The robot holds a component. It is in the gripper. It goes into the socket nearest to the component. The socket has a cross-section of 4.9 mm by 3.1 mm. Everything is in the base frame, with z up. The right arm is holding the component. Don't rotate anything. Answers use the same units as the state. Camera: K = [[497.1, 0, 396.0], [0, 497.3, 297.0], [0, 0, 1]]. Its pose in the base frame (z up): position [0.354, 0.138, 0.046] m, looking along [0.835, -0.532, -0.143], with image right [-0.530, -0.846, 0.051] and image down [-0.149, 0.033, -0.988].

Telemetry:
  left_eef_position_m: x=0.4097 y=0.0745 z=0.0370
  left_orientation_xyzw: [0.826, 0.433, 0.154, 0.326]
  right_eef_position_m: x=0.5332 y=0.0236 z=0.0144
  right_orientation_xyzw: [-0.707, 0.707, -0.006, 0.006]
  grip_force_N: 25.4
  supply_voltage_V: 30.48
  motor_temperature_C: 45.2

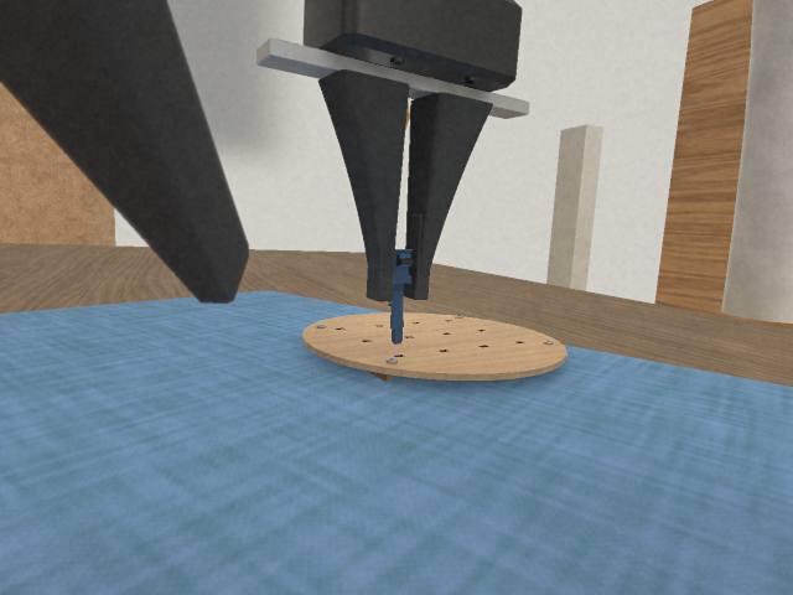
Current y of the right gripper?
0.0236 m
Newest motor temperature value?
45.2 C
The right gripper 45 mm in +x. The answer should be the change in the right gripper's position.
x=0.0450 y=0.0000 z=0.0000
